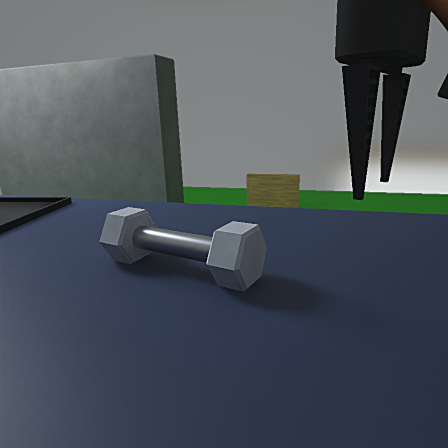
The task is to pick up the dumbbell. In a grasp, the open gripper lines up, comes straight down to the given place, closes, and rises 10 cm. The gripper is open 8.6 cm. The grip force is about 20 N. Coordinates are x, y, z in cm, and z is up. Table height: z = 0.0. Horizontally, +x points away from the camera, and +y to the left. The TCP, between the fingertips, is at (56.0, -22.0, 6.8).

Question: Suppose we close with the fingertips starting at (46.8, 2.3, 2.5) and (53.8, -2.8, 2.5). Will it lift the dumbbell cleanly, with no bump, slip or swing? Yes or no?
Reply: No
